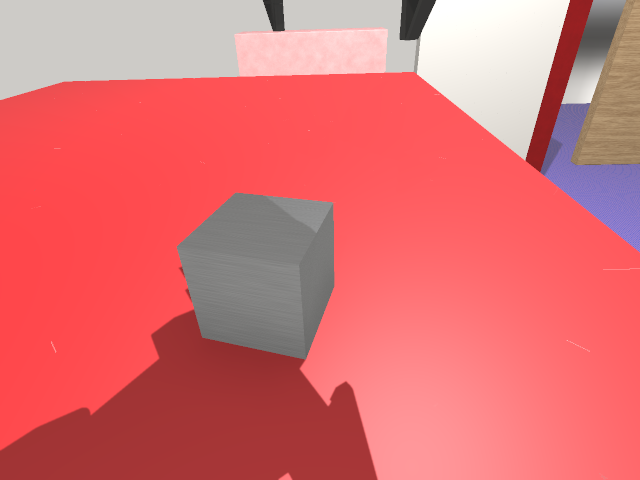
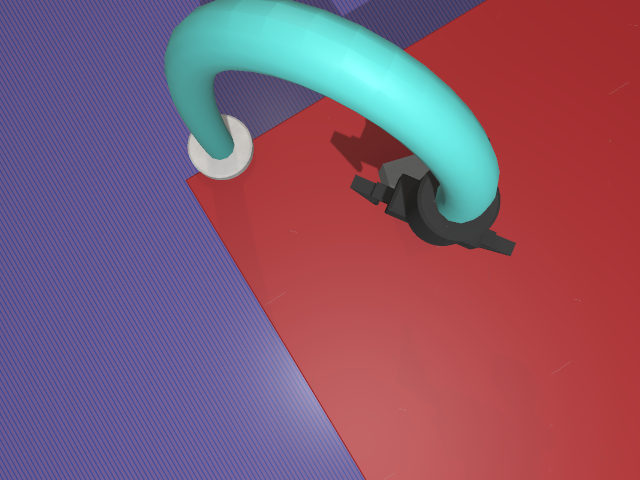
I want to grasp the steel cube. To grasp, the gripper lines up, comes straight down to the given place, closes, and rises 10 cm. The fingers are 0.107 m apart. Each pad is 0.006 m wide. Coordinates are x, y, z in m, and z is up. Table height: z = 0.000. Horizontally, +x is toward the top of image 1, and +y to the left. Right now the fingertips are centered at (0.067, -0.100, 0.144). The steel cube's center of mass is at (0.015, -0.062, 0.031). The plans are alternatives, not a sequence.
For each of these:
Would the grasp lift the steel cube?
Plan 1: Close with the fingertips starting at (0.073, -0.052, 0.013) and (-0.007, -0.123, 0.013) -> No
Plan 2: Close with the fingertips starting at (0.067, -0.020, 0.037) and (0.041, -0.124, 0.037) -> No
